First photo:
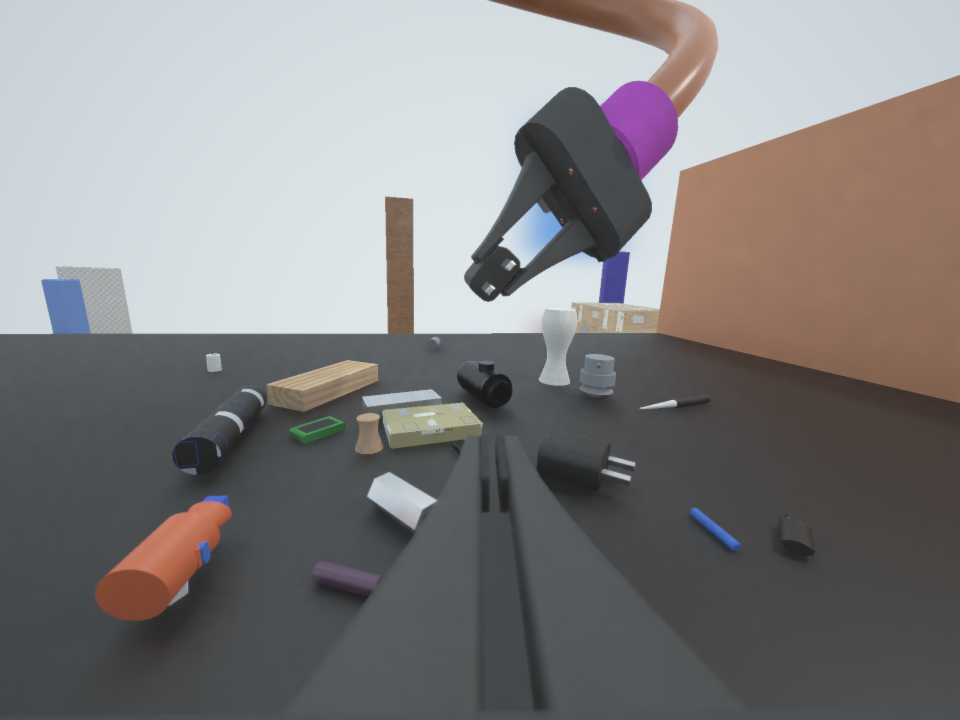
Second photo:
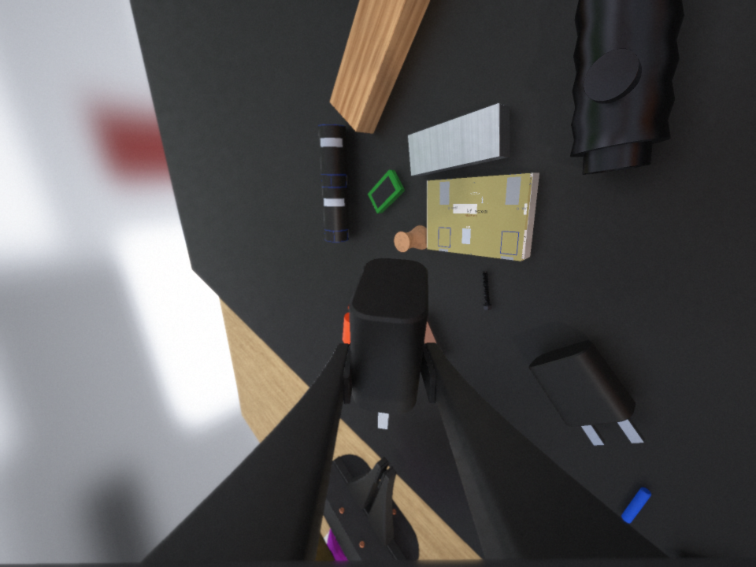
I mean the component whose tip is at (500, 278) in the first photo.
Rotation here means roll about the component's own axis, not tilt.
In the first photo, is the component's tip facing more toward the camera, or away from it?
toward

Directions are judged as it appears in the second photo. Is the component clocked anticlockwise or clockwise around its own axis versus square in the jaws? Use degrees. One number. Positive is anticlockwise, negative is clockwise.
-8
